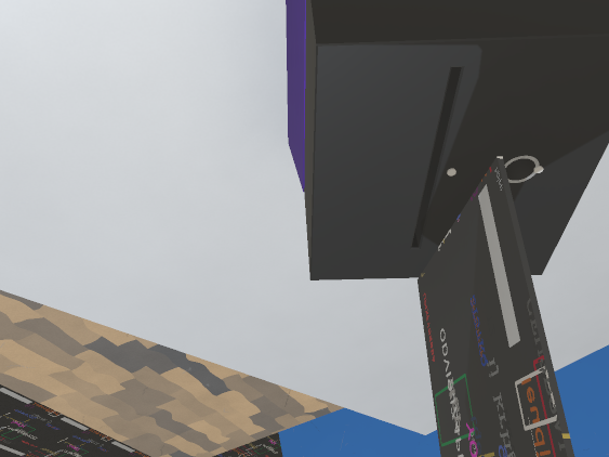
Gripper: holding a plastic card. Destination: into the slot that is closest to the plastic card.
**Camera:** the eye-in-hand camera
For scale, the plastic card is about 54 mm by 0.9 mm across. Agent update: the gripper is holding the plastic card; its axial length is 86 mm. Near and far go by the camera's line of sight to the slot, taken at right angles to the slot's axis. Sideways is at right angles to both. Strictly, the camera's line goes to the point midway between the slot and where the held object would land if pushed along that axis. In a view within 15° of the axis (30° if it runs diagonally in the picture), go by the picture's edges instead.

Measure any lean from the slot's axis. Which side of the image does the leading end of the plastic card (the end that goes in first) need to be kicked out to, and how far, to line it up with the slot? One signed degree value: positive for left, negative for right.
6°
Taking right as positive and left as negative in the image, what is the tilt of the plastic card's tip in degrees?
6°
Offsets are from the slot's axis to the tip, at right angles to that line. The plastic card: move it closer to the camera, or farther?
Farther
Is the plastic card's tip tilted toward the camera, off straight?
Yes.
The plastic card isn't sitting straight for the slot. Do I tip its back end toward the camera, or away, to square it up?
Toward
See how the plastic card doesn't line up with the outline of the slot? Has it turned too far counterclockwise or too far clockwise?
clockwise
